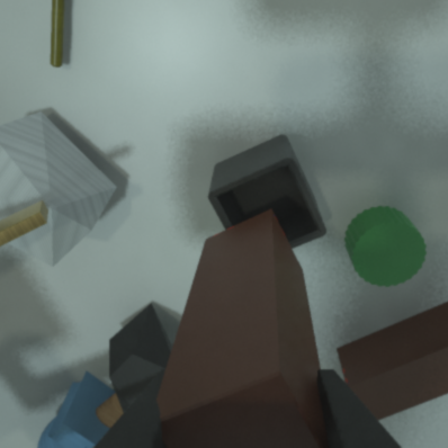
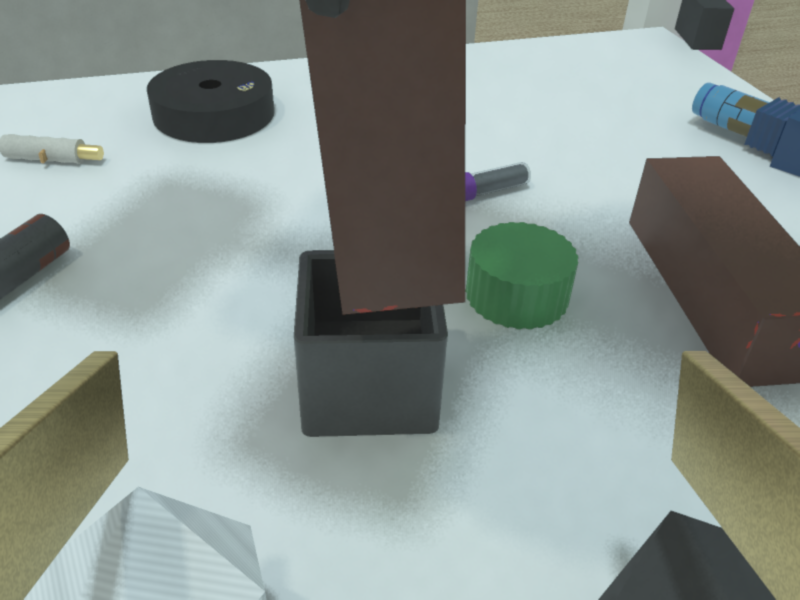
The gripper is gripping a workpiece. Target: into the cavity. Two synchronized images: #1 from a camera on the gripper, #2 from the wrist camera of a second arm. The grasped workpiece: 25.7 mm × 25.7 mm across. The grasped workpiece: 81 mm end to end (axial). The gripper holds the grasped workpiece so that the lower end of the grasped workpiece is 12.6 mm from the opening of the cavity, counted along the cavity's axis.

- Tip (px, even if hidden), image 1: (254, 253)
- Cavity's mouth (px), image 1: (268, 214)
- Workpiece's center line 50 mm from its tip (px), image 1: (250, 343)
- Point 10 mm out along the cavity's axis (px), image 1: (269, 226)
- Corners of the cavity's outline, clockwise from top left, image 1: (216, 197), (288, 166), (318, 231), (249, 259)
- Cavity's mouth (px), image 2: (369, 291)
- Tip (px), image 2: (399, 272)
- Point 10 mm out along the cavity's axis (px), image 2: (369, 258)
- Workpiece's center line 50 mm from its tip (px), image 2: (383, 52)
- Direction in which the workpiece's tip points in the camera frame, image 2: [0.05, 0.76, 0.64]
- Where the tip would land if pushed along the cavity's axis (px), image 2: (397, 315)
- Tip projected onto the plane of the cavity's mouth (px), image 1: (254, 237)
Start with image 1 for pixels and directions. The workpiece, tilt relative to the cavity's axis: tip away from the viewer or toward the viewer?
Away
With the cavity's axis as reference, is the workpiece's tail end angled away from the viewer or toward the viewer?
Toward
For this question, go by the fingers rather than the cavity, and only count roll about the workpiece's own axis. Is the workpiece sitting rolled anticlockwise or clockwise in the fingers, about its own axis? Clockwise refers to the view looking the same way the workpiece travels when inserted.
Anticlockwise
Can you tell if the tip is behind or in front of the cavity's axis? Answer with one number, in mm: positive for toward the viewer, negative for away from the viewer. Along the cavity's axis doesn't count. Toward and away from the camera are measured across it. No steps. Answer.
-9.1
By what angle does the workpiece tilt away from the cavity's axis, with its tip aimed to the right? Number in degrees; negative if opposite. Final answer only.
2
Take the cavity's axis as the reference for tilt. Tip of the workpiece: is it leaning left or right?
Right.
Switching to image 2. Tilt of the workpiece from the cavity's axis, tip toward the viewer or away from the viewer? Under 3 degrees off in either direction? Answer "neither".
neither
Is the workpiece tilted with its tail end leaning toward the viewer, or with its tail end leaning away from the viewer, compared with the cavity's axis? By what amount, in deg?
0 degrees
